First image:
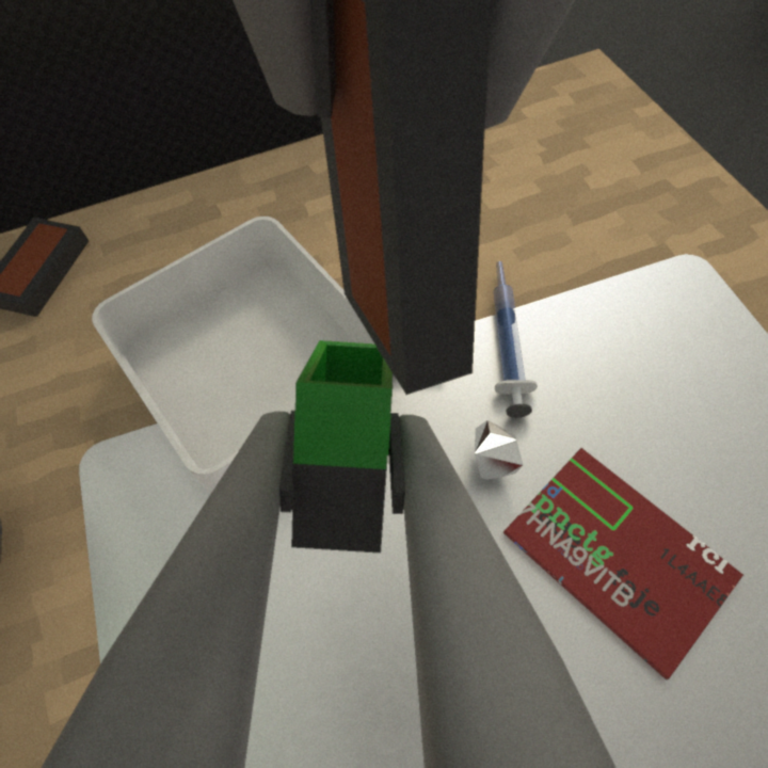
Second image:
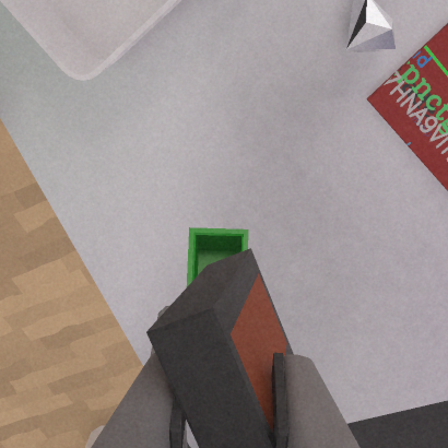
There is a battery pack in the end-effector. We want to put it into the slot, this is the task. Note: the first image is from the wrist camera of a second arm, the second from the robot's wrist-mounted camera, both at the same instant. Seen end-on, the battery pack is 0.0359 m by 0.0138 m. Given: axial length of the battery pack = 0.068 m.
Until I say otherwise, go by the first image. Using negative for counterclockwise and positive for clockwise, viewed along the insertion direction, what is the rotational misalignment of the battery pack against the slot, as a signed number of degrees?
-22°
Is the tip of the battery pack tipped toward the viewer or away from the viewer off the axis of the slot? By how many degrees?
28° away
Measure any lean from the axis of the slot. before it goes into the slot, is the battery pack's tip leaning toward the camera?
no
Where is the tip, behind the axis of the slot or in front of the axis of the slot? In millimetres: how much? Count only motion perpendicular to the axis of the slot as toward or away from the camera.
9 mm in front
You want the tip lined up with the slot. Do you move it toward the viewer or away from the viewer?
Away
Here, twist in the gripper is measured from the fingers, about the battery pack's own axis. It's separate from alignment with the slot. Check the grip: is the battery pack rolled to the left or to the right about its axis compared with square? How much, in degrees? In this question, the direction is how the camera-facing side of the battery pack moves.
24° right
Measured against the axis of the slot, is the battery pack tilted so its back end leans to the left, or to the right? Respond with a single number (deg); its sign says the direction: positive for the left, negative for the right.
7
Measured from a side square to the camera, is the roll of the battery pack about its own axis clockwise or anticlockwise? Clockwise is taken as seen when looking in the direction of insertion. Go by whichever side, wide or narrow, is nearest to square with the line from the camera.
Anticlockwise
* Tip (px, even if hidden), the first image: (403, 333)
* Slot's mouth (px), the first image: (350, 360)
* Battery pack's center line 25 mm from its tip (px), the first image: (397, 226)
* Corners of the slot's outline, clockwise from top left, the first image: (326, 342), (383, 346), (381, 384), (308, 379)
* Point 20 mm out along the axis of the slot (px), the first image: (355, 271)
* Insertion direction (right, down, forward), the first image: [-0.07, 0.96, 0.27]
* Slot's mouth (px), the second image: (216, 290)
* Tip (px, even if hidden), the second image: (252, 312)
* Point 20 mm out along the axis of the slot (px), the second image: (214, 272)
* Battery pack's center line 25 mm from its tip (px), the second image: (242, 337)
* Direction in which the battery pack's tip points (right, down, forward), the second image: [0.09, -0.27, 0.96]
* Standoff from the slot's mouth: 9 mm
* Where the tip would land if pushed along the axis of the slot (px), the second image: (251, 318)
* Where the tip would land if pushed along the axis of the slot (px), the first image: (400, 373)
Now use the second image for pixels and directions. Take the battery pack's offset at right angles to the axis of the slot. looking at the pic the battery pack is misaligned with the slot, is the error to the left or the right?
to the right
